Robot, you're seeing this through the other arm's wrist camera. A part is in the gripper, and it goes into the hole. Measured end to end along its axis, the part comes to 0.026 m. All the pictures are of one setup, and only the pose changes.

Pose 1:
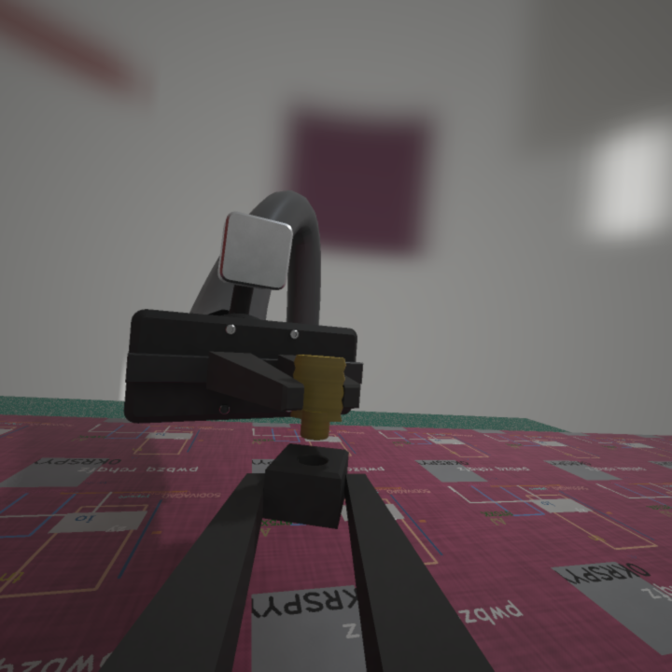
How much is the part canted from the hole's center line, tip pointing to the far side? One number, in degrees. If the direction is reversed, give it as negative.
0
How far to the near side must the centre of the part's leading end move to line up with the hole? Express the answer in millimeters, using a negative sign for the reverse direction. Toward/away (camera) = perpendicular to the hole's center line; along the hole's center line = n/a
0.0
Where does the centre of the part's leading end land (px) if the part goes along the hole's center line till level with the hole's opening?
(312, 459)
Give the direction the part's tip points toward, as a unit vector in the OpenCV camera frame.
[-0.07, 1.00, -0.02]

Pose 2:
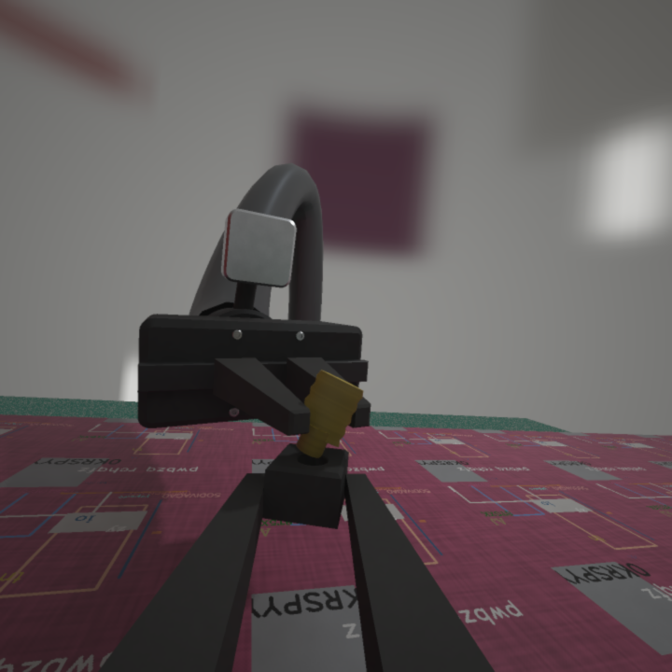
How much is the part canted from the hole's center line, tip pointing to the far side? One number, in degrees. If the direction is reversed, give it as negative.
0
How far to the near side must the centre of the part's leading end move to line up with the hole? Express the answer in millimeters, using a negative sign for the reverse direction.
+3.3
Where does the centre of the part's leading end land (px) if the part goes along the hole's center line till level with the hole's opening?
(308, 455)
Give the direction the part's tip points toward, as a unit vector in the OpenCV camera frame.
[-0.43, 0.90, -0.04]

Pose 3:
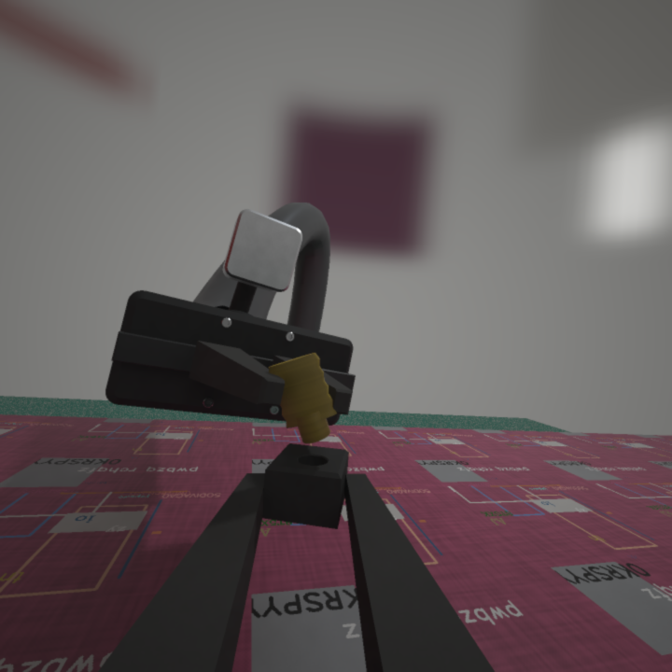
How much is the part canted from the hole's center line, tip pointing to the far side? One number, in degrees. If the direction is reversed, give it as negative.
+2
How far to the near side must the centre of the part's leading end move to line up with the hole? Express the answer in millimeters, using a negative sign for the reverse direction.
-2.2
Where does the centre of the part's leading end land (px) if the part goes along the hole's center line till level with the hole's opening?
(315, 462)
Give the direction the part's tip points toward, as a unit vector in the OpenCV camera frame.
[0.30, 0.95, 0.03]

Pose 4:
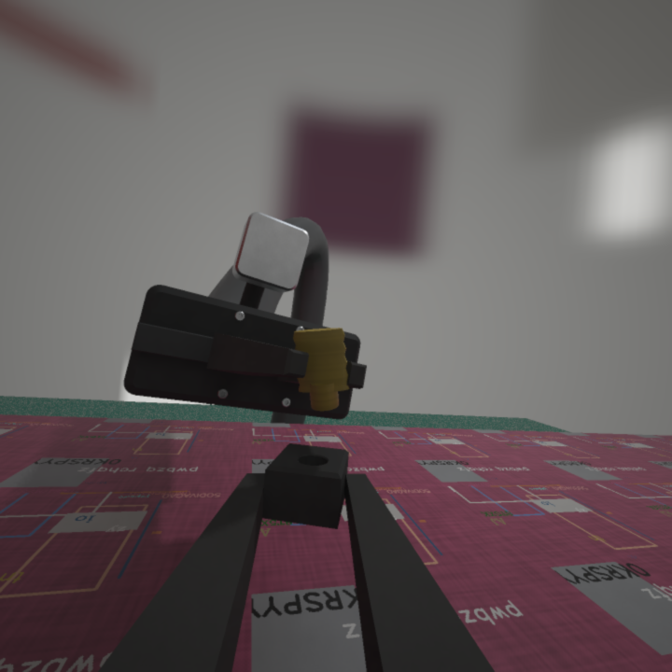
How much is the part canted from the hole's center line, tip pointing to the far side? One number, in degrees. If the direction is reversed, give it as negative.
+9
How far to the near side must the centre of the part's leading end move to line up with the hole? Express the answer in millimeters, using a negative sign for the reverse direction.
+3.8
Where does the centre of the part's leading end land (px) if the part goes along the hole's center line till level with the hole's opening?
(321, 456)
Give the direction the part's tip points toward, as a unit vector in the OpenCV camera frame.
[0.08, 0.99, 0.14]
